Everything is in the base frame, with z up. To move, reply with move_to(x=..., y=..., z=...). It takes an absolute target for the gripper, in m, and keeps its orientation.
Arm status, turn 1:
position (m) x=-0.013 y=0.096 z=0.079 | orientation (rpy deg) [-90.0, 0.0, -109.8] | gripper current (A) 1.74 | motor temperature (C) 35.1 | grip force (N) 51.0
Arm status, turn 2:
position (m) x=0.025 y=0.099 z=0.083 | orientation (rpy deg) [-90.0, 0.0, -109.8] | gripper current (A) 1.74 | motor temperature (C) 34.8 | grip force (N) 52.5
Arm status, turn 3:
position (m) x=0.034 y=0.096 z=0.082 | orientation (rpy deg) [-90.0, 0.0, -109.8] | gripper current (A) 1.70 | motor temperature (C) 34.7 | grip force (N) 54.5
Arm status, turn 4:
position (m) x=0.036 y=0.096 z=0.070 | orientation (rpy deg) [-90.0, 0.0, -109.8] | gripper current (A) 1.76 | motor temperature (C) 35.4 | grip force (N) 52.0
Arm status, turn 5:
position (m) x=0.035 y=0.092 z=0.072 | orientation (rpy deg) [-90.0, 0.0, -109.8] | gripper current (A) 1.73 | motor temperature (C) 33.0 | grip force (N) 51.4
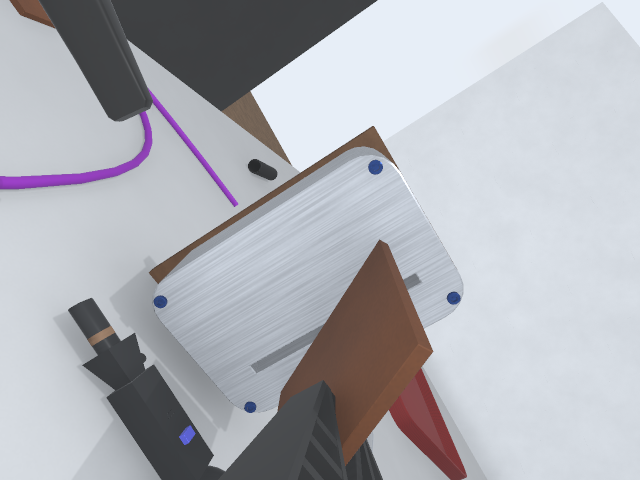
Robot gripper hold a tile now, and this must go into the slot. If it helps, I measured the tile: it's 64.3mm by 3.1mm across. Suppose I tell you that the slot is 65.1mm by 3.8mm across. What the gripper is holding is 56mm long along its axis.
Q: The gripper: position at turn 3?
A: x=0.034 y=0.096 z=0.082

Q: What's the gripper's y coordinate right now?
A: 0.092
